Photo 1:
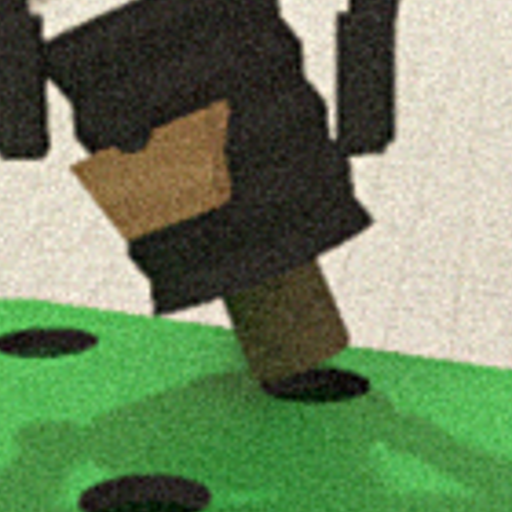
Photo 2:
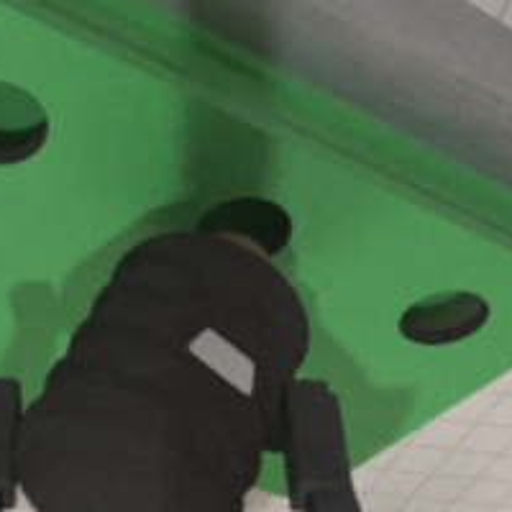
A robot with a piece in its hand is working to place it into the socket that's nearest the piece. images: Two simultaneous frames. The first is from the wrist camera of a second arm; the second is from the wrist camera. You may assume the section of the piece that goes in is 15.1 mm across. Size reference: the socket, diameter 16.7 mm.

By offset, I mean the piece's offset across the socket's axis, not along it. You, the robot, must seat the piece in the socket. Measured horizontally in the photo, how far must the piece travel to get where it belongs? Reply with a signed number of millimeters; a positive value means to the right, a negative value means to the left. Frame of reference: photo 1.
+1.6 mm
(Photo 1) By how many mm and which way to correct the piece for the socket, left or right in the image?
1.6 mm right
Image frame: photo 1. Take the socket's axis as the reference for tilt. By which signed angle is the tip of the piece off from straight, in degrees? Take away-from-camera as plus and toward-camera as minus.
-7.7°
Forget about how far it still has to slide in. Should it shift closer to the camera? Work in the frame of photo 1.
No
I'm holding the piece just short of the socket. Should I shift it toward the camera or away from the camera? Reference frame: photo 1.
I should shift it away from the camera.
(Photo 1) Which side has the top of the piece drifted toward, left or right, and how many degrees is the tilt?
Left, 22.5°
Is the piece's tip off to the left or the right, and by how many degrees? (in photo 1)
The right, 22.5°
